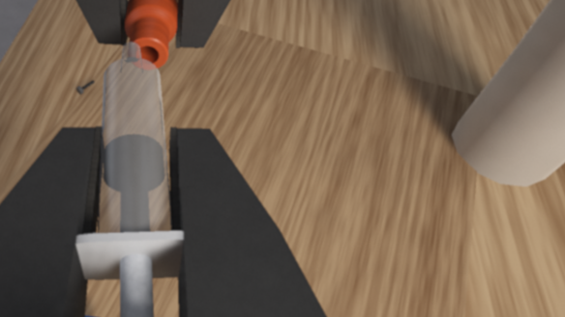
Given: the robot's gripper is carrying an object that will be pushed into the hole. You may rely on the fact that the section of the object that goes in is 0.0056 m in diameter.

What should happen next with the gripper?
Swing the object's rear end 5.9° left, pivoting on its tip. Shift the object 4.5 mm right and 2.1 mm away from the camera. Then guide it straight in.
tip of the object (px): (131, 49)
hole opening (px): (147, 55)
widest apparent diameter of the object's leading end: 17 px
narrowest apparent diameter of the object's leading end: 14 px
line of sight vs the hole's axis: 38.4°
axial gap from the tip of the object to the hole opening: 0.9 mm
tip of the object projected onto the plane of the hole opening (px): (131, 46)
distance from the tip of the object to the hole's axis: 4.9 mm
